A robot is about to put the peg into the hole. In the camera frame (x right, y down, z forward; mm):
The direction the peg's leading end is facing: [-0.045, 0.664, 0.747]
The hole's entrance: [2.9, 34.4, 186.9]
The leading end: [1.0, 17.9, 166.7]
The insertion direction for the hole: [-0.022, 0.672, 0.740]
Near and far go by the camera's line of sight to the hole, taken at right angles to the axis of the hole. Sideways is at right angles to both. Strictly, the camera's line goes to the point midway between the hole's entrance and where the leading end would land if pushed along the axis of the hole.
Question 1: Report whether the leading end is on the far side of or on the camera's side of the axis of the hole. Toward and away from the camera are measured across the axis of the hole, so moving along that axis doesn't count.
camera's side
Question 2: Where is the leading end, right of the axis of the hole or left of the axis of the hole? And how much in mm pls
2.4 mm left
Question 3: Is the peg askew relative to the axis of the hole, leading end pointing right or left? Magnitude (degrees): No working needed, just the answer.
1 deg left
